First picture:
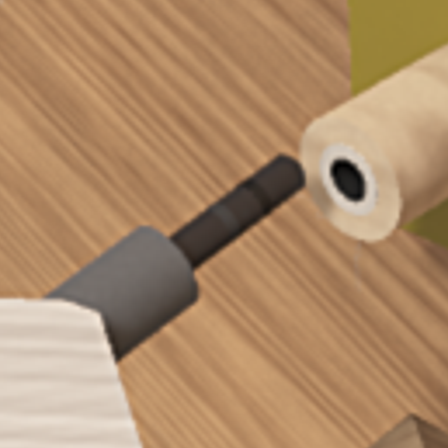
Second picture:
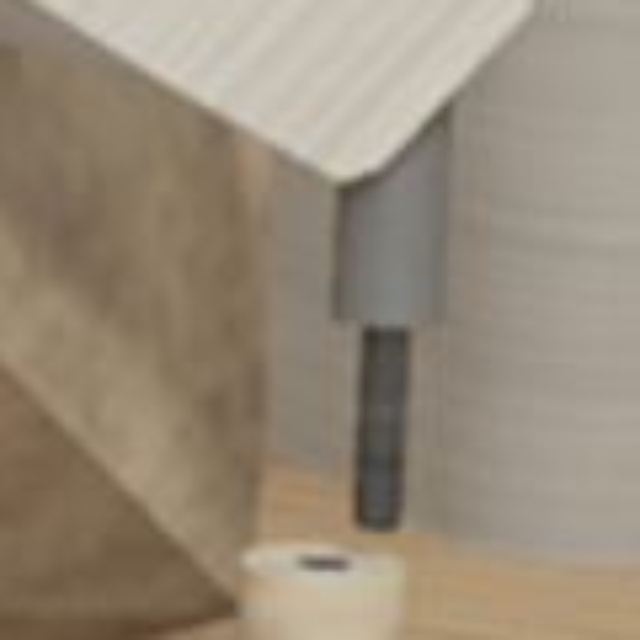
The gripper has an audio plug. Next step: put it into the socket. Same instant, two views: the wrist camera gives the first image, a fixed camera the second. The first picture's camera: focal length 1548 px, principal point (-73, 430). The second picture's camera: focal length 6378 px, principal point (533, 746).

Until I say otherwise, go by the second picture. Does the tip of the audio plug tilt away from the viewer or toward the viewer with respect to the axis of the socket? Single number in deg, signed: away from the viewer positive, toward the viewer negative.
-9
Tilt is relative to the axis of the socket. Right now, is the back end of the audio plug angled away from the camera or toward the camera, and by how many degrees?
Away from the camera, 9 degrees
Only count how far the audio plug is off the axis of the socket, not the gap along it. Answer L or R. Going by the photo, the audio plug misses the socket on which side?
R
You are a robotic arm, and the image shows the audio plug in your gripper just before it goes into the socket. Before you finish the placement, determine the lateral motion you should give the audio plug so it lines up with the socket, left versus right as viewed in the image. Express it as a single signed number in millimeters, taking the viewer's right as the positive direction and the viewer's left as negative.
-3 mm
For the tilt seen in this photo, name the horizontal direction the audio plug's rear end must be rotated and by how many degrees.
Right, 2°
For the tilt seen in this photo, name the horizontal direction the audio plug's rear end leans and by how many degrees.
Left, 2°
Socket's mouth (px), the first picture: (348, 179)
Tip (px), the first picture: (295, 168)
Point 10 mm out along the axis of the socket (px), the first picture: (257, 235)
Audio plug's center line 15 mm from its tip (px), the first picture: (157, 272)
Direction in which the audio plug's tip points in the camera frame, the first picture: [0.78, -0.59, 0.21]
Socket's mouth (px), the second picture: (323, 564)
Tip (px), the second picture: (376, 530)
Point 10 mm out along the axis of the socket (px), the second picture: (333, 420)
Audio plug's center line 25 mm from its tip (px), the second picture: (394, 159)
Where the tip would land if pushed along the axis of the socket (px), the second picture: (374, 568)
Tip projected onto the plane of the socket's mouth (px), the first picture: (319, 154)
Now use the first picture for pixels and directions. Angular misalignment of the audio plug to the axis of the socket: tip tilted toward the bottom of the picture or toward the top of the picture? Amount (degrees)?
Up, 6°
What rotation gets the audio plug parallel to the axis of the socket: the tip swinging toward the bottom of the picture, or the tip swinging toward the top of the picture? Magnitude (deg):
Down, 6°
